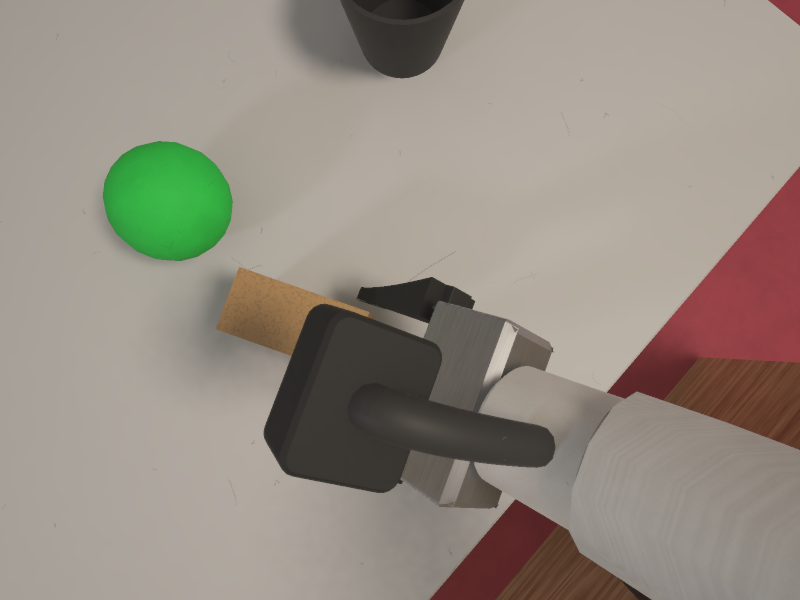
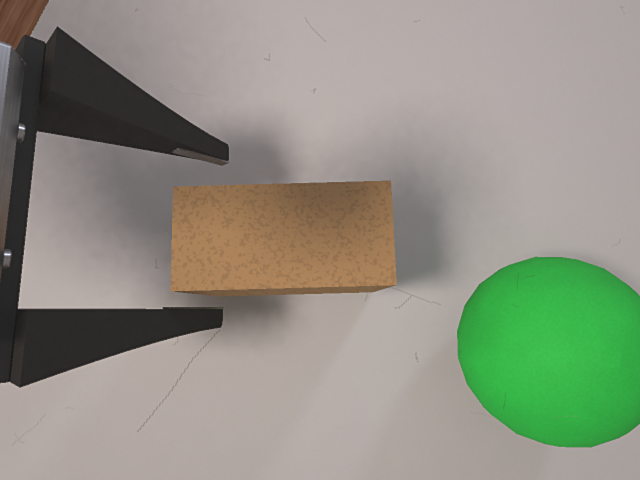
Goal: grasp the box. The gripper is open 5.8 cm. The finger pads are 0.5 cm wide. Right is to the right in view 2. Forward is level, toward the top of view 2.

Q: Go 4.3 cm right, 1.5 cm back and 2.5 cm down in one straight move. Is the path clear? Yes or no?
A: No
